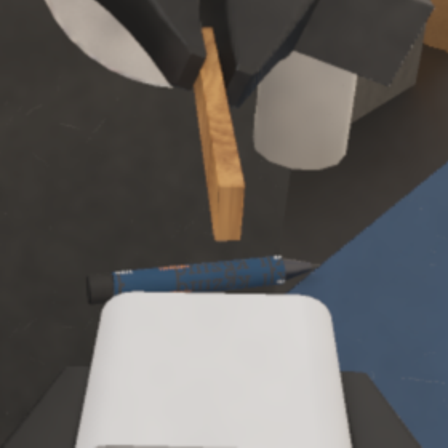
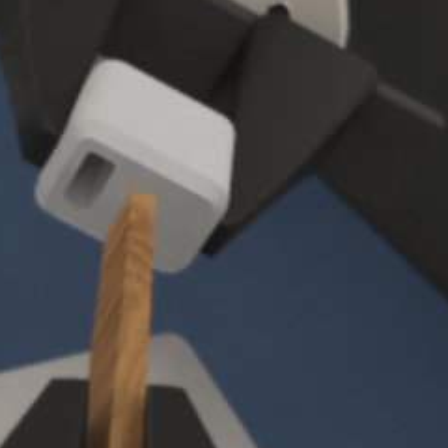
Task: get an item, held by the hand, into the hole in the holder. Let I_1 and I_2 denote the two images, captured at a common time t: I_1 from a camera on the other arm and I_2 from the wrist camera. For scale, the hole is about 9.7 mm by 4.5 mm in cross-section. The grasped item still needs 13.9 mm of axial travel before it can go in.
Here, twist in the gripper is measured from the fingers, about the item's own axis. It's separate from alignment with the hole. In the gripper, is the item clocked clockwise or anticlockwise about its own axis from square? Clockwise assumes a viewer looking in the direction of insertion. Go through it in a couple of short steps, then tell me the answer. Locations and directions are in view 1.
Across its leading end, its midline runs from [216, 213] to [242, 213]
Square in the fingers, that would run from [217, 210] to [241, 217]
So it's rolled about 21° clockwise
So: Clockwise
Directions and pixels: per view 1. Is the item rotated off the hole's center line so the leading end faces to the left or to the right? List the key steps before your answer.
Leading end at [229, 213]
30 mm back along its center line: [210, 99]
If it were straight, that would be at [229, 100]
The difference has a component of 18.9 px to the left
At about 6.26 px/mm, that's 18.9 / 6.26 = 3.0 mm
Its tail end leans asin(3.0 / 30) = 6° that way, so its leading end points to the right
So: Right
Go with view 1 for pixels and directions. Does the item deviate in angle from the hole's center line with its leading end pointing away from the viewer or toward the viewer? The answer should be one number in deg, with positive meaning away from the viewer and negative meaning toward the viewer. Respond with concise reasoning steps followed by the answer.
Leading end at [229, 213]
30 mm back along its center line: [210, 99]
If it were straight, that would be at [229, 100]
The difference has a component of 1.7 px toward the viewer
At about 5.53 px/mm, that's 1.7 / 5.53 = 0.3 mm
Its tail end leans asin(0.3 / 30) = 1° that way, so its leading end points away from the viewer
So: 1
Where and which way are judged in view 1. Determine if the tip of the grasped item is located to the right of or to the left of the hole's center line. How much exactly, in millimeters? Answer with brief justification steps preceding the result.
Leading end at [229, 213], hole at [273, 343]
Gap along the axis ≈ 13.9 mm
Pushed straight in, it lands at [229, 289]
Its miss has a component of 42.1 px to the left
Scale that way ≈ 8.86 px/mm
Offset = 42.1 / 8.86 = 4.8 mm
So: 4.8 mm left
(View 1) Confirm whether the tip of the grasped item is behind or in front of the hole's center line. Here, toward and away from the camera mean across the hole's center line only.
In front
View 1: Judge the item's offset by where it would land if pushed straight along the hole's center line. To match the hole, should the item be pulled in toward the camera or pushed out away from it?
Pushed out
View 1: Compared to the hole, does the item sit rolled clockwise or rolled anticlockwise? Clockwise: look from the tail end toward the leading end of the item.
Anticlockwise
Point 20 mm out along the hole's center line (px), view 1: [266, 233]
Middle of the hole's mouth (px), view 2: [87, 182]
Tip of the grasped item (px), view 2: [130, 217]
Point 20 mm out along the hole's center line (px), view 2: [57, 271]
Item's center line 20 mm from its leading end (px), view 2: [120, 332]
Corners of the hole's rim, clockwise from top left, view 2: [89, 149], [117, 164], [86, 214], [59, 200]
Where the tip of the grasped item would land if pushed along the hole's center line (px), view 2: [144, 159]
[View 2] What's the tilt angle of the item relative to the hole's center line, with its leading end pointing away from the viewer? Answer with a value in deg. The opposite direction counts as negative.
-1
